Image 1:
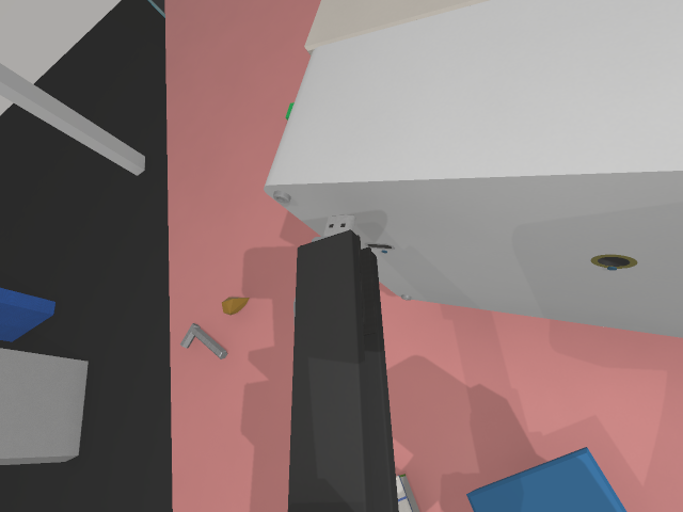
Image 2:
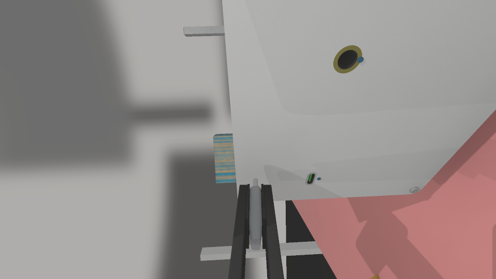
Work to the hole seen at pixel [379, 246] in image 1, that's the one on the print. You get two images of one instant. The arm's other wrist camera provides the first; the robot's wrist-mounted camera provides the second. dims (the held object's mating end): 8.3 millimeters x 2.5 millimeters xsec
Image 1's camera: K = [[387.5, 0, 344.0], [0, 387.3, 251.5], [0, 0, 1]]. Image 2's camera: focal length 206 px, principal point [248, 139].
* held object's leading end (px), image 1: [342, 217]
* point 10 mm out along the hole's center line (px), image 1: [372, 274]
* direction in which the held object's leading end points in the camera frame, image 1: [0.22, -0.90, 0.38]
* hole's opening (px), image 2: [310, 178]
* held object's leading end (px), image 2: [255, 183]
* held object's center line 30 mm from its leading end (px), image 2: [255, 241]
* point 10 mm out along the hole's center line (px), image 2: [316, 194]
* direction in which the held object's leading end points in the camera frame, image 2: [0.02, -0.60, 0.80]
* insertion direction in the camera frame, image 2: [-0.05, -0.66, 0.75]
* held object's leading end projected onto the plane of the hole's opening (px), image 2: [254, 176]
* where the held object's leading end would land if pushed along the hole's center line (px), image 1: [346, 202]

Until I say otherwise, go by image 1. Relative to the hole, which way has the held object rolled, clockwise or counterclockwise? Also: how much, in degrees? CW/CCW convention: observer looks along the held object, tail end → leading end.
counterclockwise, 1°

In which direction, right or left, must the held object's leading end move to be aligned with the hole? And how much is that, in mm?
right, 12.8 mm

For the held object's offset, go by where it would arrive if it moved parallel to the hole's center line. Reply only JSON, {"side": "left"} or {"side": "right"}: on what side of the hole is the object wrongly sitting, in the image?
{"side": "left"}

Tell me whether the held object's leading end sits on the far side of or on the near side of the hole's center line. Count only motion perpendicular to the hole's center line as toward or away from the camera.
near side

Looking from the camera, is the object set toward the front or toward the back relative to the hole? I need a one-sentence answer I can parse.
It is set toward the front.
